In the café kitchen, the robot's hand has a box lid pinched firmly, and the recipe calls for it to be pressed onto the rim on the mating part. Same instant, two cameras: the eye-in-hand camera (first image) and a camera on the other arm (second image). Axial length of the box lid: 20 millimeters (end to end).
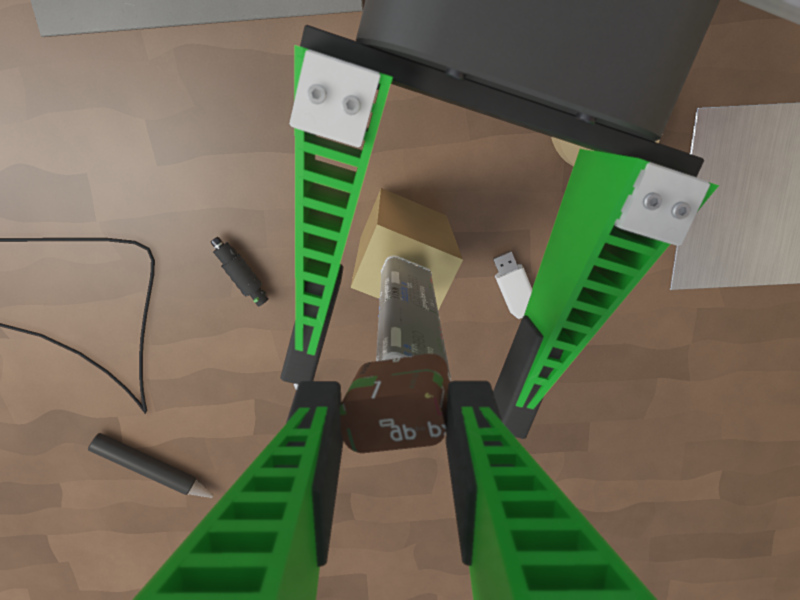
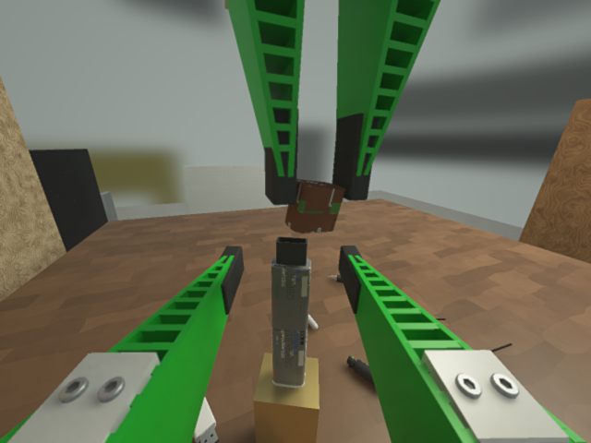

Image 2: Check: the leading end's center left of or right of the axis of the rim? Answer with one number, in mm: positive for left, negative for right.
-8.6
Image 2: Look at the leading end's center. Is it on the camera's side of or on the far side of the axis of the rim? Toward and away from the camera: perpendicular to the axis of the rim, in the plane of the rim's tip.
camera's side
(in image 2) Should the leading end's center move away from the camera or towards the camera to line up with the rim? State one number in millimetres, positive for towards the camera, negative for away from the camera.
-13.6
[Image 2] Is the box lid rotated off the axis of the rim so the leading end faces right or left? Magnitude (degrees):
left, 10 degrees
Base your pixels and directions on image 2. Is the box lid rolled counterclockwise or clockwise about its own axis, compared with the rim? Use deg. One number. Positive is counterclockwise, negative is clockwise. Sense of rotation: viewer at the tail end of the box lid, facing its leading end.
36
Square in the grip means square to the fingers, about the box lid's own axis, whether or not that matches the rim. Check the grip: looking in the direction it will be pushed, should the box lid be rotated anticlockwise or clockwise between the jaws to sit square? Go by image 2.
It should be rotated clockwise between the jaws.
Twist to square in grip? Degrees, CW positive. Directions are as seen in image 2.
+13°
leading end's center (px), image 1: (404, 381)
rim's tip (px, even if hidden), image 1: (414, 403)
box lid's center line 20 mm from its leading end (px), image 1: (390, 423)
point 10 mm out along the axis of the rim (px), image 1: (416, 424)
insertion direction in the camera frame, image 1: [-0.01, -0.38, 0.92]
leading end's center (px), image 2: (309, 226)
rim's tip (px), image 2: (292, 240)
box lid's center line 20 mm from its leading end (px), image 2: (320, 184)
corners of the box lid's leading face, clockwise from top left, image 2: (281, 221), (320, 220), (337, 231), (295, 234)
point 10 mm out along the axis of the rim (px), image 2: (292, 223)
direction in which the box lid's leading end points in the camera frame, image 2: [-0.20, 0.92, 0.32]
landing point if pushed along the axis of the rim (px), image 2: (308, 252)
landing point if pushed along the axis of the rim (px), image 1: (403, 354)
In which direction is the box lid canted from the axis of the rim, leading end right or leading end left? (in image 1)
right
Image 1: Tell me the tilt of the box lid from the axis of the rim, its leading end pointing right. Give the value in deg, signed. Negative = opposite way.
9
